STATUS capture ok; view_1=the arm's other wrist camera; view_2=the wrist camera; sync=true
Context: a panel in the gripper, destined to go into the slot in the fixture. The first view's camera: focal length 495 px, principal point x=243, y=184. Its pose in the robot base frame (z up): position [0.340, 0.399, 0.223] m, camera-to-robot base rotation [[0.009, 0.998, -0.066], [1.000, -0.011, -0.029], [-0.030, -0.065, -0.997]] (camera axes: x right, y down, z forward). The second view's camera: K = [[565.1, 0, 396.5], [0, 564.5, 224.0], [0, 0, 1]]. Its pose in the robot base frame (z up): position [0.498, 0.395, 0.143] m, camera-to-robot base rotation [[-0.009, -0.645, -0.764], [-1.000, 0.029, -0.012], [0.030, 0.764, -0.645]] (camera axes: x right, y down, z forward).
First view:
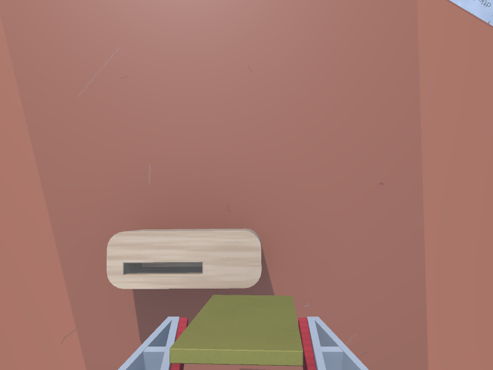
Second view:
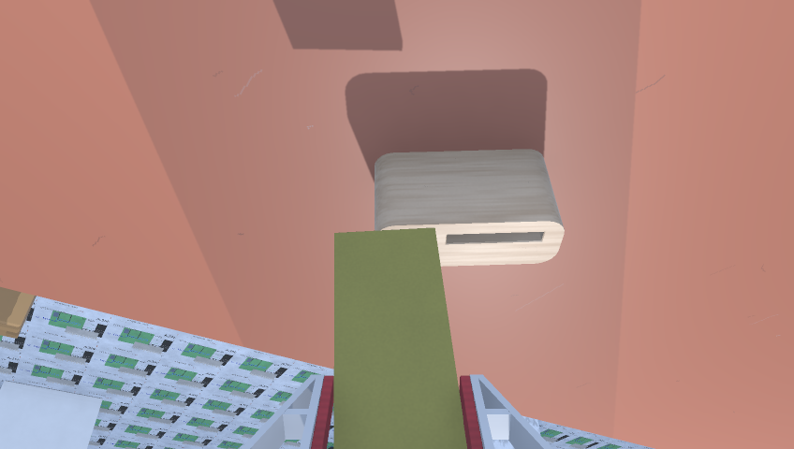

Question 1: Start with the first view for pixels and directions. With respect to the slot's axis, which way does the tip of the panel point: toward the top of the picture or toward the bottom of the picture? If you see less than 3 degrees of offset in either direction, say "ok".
ok
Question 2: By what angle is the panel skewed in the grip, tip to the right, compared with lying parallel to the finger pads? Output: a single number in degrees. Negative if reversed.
4.0
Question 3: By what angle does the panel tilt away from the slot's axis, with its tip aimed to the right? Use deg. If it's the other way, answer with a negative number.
2.3
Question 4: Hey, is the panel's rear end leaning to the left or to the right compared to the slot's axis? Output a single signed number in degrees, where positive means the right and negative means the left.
-2.3
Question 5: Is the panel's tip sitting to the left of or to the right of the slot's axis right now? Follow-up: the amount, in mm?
right, 34.5 mm
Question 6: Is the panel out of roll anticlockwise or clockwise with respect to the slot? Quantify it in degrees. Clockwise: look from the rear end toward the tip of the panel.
clockwise, 0.5 degrees
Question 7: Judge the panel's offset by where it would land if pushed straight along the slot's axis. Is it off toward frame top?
No
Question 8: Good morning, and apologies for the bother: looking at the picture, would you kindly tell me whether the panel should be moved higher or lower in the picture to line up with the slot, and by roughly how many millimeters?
Higher, by 10.6 mm
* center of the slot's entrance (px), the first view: x=162, y=268
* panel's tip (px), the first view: x=252, y=299
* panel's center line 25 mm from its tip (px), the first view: x=248, y=312
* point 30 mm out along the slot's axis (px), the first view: x=144, y=278
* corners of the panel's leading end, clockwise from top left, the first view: x=213, y=294, x=292, y=295, x=292, y=304, x=213, y=303
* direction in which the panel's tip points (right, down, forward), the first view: [0.07, 0.06, 1.00]
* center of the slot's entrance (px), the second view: x=494, y=238
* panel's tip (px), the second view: x=385, y=233
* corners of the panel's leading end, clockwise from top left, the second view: x=334, y=232, x=435, y=227, x=434, y=234, x=335, y=239
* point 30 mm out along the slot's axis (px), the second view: x=509, y=321
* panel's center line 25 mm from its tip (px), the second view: x=390, y=306
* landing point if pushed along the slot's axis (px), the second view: x=384, y=218
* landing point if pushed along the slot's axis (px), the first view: x=252, y=297
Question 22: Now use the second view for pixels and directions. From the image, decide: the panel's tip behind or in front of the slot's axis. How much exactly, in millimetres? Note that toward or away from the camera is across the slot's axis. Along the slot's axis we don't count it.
in front, 14.8 mm
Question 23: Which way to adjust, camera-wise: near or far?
Far.
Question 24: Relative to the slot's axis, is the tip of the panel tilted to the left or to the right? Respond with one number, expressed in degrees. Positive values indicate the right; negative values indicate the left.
-2.3
